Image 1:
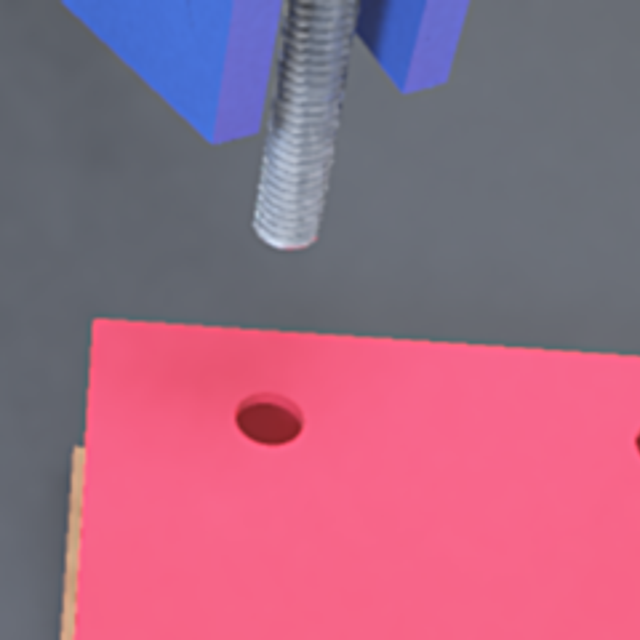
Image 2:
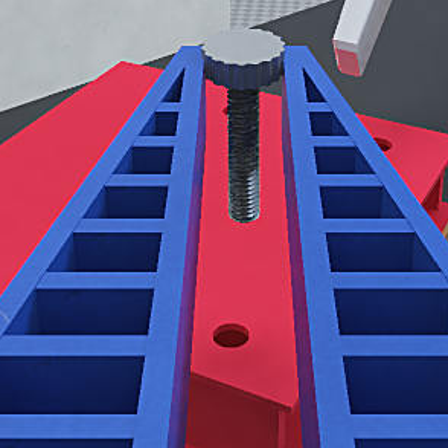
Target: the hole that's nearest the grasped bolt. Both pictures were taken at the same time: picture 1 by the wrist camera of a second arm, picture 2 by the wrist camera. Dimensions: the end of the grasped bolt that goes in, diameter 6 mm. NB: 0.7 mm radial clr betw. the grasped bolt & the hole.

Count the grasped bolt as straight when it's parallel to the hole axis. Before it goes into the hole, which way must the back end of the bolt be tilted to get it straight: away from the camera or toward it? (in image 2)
The back end must be tilted 2.0° away from the camera.
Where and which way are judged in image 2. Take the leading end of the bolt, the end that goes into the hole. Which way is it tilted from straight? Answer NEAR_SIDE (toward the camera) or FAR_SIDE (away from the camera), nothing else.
FAR_SIDE
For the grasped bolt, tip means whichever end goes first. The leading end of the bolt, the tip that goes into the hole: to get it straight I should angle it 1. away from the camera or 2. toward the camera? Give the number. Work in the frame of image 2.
2
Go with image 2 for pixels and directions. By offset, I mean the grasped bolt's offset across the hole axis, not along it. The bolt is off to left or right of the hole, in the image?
Right
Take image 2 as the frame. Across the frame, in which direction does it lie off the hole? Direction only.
right
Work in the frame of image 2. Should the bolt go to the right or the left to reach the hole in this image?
The left
